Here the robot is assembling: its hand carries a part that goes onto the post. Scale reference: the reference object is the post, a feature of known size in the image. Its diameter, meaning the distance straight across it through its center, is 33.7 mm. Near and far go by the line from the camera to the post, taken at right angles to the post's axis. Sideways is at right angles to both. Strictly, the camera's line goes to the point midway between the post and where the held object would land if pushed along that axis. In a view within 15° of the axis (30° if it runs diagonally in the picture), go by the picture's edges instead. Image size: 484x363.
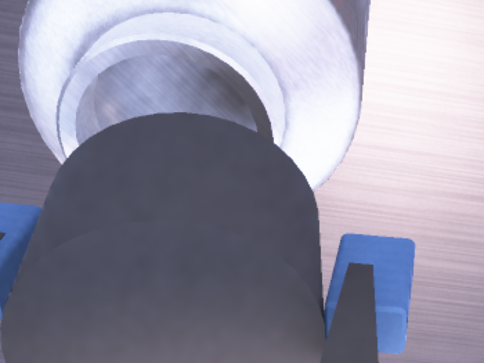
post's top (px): (168, 138)
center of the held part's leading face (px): (187, 225)
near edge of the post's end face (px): (205, 50)
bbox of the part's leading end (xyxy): [46, 111, 318, 323]
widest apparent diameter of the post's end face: 219 px
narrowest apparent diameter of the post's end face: 181 px
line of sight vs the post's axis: 29.2 degrees
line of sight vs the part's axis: 36.1 degrees
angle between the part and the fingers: 10.9 degrees
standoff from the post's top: 0.0145 m
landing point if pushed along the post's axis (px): (205, 178)
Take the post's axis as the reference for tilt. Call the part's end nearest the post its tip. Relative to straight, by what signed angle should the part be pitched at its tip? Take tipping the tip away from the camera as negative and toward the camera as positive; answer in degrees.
-1.5°
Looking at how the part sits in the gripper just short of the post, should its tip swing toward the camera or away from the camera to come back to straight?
Its tip should swing 1.5° away from the camera.
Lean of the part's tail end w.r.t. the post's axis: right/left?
right
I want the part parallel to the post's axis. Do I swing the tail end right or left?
left
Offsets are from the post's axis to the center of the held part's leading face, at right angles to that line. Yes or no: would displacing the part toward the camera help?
Yes
